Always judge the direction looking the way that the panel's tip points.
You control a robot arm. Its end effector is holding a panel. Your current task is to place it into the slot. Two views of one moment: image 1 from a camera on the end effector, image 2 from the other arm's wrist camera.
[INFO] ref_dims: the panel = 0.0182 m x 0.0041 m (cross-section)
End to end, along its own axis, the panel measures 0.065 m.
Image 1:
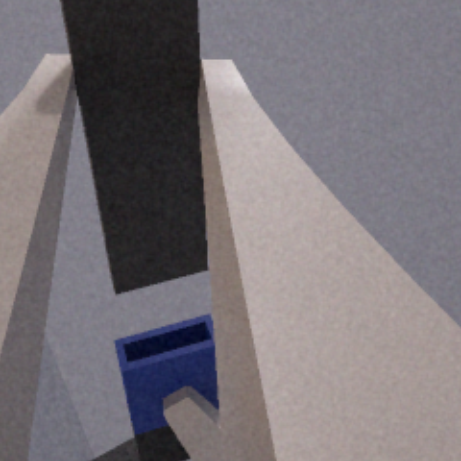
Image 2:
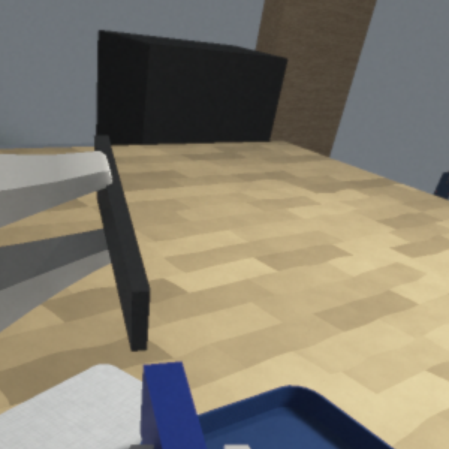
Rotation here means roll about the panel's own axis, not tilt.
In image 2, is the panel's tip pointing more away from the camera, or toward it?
Toward

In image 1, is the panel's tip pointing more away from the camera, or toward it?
Away

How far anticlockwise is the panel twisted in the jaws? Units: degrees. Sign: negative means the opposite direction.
+16

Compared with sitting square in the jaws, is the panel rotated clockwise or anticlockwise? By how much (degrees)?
16 degrees anticlockwise
